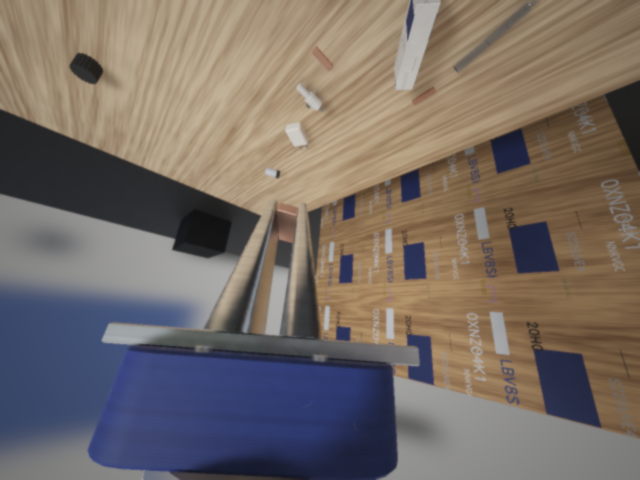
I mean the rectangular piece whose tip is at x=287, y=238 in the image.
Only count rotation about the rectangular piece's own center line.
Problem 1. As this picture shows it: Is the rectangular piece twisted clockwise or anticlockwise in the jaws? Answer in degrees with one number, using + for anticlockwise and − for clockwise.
-9

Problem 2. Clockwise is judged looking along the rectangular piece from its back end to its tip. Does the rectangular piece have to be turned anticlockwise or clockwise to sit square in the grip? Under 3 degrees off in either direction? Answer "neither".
Anticlockwise

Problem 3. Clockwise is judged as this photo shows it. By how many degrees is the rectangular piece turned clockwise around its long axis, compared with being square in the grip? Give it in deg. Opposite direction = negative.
9

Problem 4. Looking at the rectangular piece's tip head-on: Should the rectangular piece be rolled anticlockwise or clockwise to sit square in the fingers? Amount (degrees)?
Clockwise, 9 degrees
